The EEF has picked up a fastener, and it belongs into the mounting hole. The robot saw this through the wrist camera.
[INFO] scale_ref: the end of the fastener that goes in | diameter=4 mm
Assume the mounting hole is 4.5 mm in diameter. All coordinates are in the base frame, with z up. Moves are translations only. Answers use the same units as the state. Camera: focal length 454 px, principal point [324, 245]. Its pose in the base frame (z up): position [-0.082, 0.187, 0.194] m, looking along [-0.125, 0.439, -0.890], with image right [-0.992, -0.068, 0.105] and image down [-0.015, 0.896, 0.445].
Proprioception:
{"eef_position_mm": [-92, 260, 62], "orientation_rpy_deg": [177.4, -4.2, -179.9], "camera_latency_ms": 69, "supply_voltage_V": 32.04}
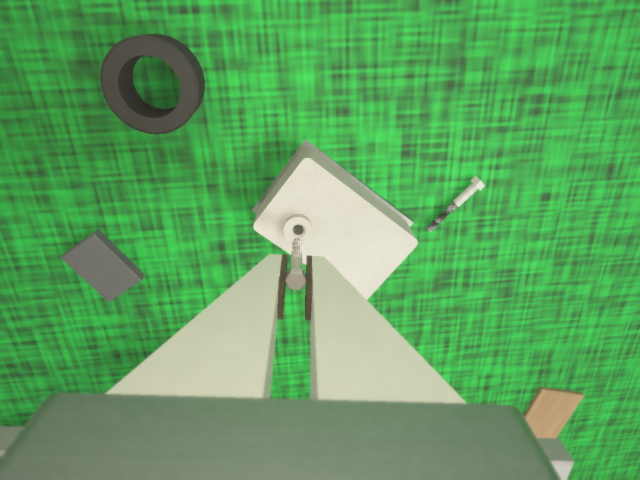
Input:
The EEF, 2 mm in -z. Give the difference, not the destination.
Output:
[0, 0, -2]

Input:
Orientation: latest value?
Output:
[177.4, -4.2, -179.9]

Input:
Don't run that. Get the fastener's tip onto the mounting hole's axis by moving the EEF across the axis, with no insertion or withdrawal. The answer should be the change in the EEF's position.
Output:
[0, 0, 0]
